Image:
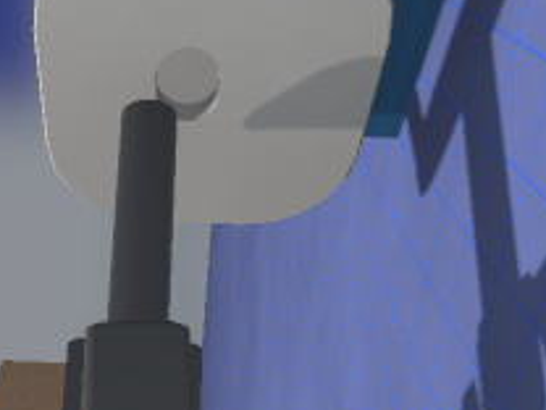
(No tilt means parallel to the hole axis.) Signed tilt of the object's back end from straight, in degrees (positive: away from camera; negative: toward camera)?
+15°
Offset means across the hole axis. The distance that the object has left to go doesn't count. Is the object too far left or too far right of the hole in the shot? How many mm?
Left, 5.5 mm
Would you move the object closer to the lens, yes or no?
Yes
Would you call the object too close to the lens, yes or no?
No
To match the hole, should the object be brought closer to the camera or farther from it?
Closer
